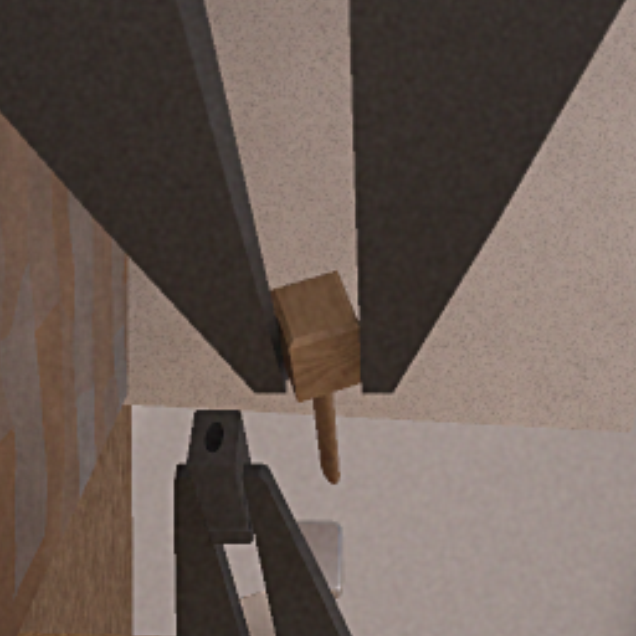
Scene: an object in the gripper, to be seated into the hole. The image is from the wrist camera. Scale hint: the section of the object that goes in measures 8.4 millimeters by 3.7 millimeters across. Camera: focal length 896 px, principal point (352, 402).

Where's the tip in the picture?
(329, 467)
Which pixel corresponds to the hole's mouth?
(214, 437)
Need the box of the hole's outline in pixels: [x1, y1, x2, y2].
[205, 422, 223, 452]
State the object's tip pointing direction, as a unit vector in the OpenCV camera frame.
[0.02, 0.46, 0.89]
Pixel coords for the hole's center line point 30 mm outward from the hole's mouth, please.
(193, 353)
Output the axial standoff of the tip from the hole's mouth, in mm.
5.6 mm
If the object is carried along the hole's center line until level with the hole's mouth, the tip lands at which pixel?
(330, 481)
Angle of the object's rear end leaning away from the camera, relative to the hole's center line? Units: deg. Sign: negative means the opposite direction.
-10
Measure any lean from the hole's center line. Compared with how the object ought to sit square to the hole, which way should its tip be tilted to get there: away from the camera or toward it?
Toward it
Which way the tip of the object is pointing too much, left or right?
It points too much to the right.
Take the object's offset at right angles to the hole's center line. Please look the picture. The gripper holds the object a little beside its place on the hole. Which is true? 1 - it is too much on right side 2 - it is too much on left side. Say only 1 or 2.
1
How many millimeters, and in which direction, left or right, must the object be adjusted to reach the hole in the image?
24.5 mm, left
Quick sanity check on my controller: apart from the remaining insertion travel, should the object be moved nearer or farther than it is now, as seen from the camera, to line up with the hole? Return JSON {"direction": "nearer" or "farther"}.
{"direction": "farther"}
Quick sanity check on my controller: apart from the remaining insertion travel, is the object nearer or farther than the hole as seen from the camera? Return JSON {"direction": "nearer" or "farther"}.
{"direction": "nearer"}
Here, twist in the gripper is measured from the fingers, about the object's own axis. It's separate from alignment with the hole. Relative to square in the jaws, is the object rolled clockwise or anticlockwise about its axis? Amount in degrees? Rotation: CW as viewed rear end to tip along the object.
anticlockwise, 20 degrees
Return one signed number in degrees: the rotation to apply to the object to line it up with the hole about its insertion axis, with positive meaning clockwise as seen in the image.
20
